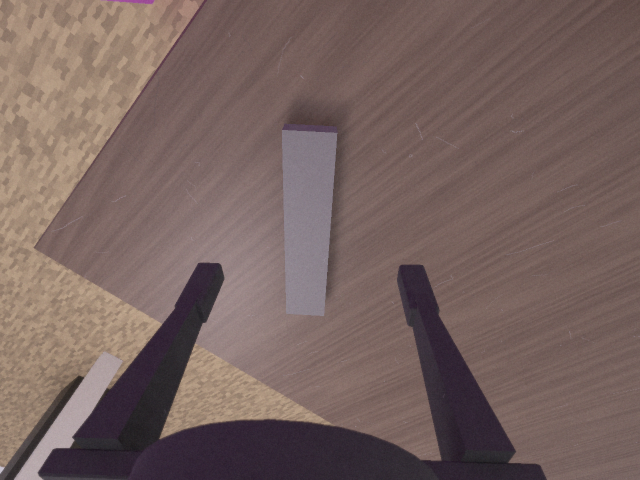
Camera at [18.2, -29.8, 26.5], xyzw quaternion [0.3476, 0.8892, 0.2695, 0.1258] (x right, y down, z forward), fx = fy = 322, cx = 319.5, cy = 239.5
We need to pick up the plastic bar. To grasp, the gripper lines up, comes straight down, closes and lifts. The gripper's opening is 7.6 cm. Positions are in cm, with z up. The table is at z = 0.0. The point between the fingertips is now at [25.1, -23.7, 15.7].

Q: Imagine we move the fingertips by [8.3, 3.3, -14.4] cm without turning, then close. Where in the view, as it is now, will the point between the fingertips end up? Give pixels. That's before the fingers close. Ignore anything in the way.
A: [280, 238]

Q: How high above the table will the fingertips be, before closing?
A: 1.3 cm

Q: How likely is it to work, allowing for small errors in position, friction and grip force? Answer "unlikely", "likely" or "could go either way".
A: unlikely

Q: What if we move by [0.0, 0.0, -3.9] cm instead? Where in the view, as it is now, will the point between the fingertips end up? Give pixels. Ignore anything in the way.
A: [314, 224]

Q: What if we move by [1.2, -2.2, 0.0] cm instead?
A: [253, 257]

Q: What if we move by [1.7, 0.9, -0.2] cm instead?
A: [296, 298]

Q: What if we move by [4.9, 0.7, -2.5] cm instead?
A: [258, 294]
